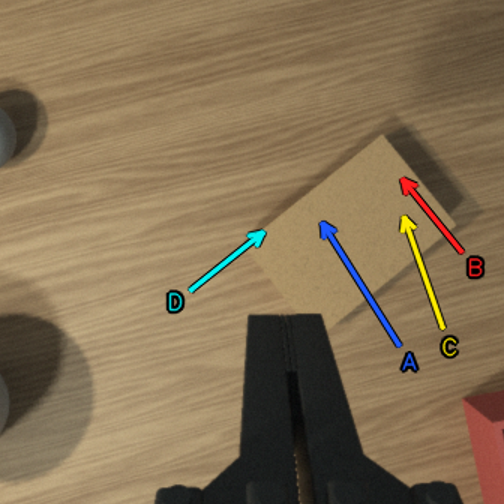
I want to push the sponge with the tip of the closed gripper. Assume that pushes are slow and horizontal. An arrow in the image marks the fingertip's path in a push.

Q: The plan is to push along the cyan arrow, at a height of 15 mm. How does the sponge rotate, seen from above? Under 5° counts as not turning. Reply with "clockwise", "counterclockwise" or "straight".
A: clockwise
